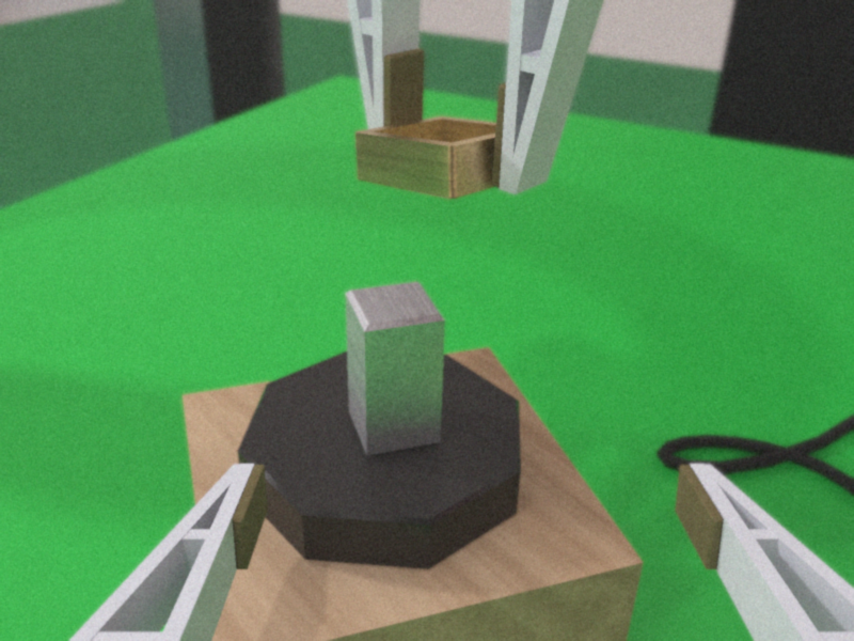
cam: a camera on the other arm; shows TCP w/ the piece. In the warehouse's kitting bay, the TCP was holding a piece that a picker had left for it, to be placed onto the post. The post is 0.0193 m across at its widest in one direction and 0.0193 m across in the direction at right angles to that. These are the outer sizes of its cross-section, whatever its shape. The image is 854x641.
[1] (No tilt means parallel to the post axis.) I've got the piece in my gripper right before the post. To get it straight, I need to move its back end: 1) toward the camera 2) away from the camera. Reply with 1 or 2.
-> 1

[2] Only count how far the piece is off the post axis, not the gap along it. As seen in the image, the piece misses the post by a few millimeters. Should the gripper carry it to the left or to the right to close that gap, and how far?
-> To the left, 11.6 mm

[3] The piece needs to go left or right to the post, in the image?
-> Left

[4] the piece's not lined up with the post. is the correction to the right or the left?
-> to the left

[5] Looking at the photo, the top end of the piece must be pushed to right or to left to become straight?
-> right
